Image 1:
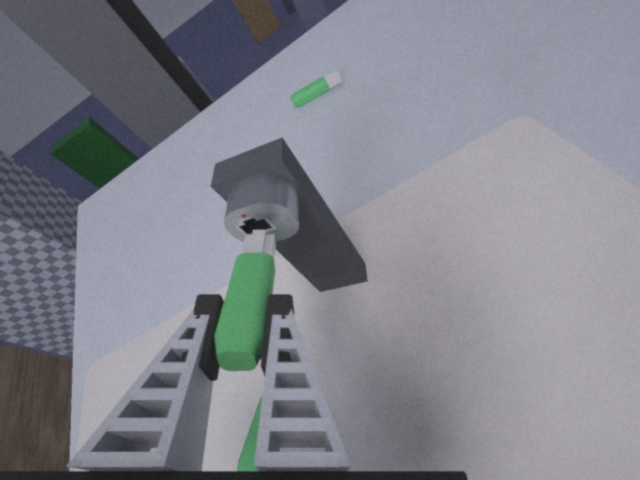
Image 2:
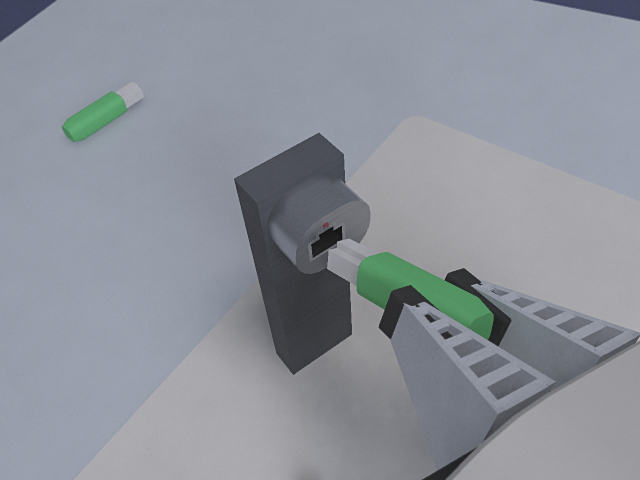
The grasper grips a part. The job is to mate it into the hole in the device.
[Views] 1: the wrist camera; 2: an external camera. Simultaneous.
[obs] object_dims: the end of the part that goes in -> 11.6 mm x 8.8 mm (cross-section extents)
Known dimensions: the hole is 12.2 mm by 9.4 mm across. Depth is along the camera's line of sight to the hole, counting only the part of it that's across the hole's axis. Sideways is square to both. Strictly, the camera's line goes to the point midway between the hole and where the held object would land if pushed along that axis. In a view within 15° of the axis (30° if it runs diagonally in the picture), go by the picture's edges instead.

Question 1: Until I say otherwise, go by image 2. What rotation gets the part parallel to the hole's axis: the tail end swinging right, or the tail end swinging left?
left
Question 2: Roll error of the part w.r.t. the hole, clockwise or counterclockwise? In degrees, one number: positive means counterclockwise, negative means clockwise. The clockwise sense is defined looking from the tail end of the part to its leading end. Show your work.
Across its leading end, its midline runs from x=340, y=267 to x=342, y=242
Matched to the hole, that would run from x=344, y=265 to x=338, y=245
So it's rolled about 24° clockwise
=> -24
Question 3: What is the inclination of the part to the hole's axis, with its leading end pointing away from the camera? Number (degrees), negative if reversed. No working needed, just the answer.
14
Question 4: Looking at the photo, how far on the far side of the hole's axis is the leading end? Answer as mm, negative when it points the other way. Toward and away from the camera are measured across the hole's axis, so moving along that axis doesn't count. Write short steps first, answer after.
Image 2: leading end at x=341, y=255, hole at x=327, y=241
Image 1: leading end at x=260, y=240, hole at x=255, y=227
Let g be the gap along the axis, d the offset away from image 2's camera, and s the offset to the right in image 2
s ≈ 0.2 mm
In image 2 it looks 6.3 mm out along the axis: 0.85 g + 0.53 d = 6.3
In image 1 it looks 2.6 mm across the axis (right is positive): 0.85 d + 0.52 s = 2.6
Solving: g = 5.6 mm, d = 2.9 mm
=> 2.9
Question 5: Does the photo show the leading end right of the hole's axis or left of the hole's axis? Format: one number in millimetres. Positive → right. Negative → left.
0.2
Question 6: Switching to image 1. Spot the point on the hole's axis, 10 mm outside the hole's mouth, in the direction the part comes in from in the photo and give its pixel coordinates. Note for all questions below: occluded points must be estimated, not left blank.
x=253, y=247
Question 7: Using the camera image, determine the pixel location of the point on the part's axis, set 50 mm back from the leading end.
x=240, y=344
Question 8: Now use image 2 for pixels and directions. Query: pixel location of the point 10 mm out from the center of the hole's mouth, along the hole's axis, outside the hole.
x=346, y=261
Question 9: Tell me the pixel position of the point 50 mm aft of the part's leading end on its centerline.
x=463, y=322
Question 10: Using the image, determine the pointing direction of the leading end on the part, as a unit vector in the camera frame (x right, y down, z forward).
[-0.63, -0.34, 0.70]
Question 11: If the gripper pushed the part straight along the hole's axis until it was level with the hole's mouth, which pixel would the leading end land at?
x=330, y=244
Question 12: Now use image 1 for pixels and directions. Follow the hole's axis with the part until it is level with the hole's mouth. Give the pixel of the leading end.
x=261, y=229
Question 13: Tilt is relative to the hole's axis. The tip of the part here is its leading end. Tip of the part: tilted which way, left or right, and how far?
5° to the right
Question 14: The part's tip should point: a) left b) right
a
